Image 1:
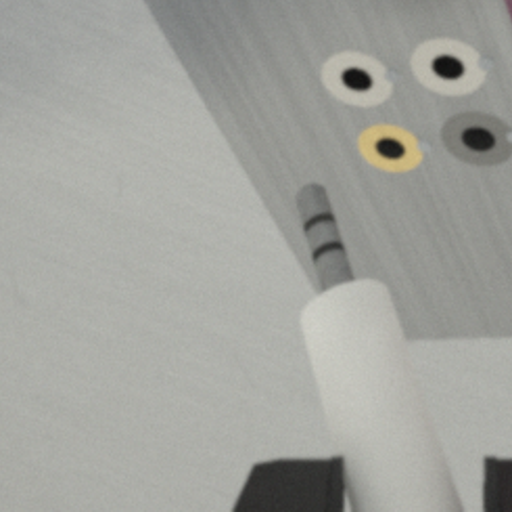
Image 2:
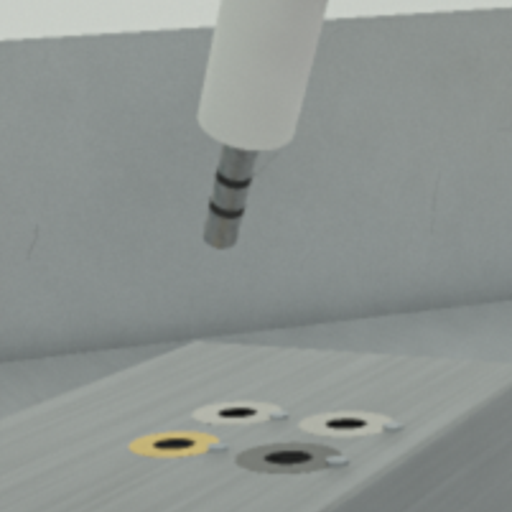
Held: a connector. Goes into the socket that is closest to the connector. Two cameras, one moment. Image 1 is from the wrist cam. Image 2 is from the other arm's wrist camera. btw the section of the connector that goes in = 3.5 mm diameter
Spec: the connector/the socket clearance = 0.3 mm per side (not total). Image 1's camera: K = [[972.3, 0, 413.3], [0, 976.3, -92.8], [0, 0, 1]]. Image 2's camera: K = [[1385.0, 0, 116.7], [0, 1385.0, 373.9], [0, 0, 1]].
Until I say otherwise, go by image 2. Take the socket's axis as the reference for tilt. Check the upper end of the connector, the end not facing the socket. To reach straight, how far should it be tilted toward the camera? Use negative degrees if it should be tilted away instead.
-29°
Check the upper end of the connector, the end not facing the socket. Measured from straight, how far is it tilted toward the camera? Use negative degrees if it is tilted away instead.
29°
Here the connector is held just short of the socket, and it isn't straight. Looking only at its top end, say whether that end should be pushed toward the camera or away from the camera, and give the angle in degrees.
Away from the camera, 29°
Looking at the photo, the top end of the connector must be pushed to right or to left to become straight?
left
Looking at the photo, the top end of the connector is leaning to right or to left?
right
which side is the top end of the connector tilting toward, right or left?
right
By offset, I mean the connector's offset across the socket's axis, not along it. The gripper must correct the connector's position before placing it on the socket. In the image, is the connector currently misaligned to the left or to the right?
To the left
